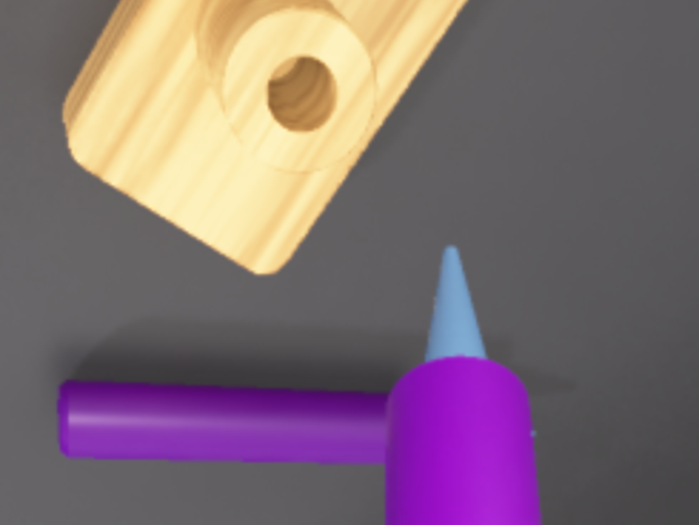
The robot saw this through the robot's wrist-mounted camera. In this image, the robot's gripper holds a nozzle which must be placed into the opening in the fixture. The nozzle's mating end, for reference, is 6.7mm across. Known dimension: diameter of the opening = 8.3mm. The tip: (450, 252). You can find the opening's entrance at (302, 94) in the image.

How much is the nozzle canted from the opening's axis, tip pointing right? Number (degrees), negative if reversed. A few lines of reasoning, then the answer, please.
Tip at (450, 252)
30 mm back along its center line: (461, 487)
If it were straight, that would be at (568, 413)
The difference has a component of 96.2 px left
At about 12.37 px/mm, that's 96.2 / 12.37 = 7.8 mm
Its back end leans asin(7.8 / 30) = 15° that way, so its tip points right
=> +15
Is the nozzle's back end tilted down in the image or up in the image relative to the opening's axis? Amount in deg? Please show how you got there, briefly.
Tip at (450, 252)
30 mm back along its center line: (461, 487)
If it were straight, that would be at (568, 413)
The difference has a component of 71.0 px down in the image
At about 11.11 px/mm, that's 71.0 / 11.11 = 6.4 mm
Its back end leans asin(6.4 / 30) = 12° that way, so its tip points up in the image
=> 12 degrees down
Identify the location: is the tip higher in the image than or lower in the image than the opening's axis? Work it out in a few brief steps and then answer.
Tip at (450, 252), opening at (302, 94)
Gap along the axis ≈ 37.7 mm
Pushed straight in, it lands at (354, 120)
Its miss has a component of 30.6 px down in the image
Scale that way ≈ 9.16 px/mm
Offset = 30.6 / 9.16 = 3.3 mm
=> Lower
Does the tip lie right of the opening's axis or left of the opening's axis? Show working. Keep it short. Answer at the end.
Tip at (450, 252), opening at (302, 94)
Gap along the axis ≈ 37.7 mm
Pushed straight in, it lands at (354, 120)
Its miss has a component of 50.6 px right
Scale that way ≈ 8.55 px/mm
Offset = 50.6 / 8.55 = 5.9 mm
=> Right
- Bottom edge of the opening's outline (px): (304, 132)
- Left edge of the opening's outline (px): (266, 98)
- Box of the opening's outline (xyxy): [266, 55, 338, 133]
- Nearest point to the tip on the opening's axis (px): (389, 224)
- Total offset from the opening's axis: 6.8 mm
